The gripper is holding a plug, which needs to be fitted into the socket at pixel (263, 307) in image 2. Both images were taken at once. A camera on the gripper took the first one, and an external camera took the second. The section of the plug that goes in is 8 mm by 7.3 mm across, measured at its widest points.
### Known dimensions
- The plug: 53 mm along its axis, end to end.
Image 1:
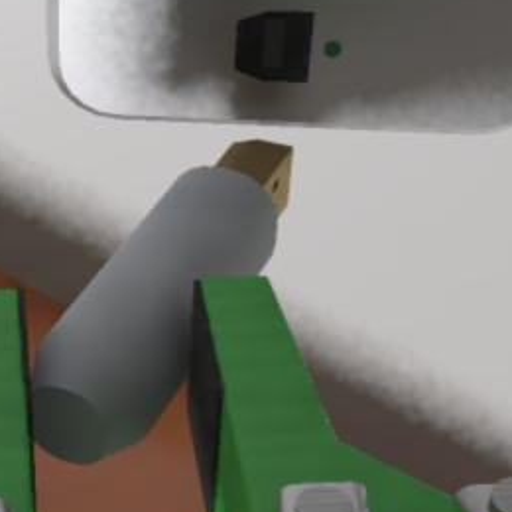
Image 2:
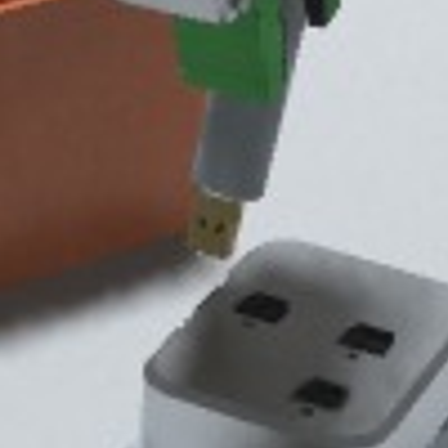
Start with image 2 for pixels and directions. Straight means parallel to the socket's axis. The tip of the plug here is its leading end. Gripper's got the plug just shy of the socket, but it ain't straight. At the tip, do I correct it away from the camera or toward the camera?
Away

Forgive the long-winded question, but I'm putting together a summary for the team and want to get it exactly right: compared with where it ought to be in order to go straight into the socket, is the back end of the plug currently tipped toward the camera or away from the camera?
Away

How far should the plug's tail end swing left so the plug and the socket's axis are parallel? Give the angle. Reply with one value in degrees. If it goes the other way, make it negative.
9

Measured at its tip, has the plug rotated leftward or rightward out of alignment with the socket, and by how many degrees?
Leftward, 9°

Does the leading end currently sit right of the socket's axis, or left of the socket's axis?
left

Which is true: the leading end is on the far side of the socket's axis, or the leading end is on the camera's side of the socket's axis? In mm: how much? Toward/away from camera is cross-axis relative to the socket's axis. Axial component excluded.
5 mm to the far side

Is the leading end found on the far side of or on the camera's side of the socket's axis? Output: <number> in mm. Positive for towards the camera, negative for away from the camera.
-5
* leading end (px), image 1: [261, 168]
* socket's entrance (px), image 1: [273, 46]
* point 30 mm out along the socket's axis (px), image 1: [262, 187]
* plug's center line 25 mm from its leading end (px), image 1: [178, 277]
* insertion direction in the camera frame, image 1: [0.24, -0.62, 0.75]
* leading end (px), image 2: [211, 250]
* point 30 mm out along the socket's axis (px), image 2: [274, 169]
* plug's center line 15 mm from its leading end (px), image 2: [229, 175]
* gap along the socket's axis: 9 mm
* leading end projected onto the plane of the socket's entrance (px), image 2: [209, 289]
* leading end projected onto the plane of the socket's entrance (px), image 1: [264, 129]

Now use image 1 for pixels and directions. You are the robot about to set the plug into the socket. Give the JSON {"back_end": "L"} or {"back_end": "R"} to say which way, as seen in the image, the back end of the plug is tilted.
{"back_end": "L"}
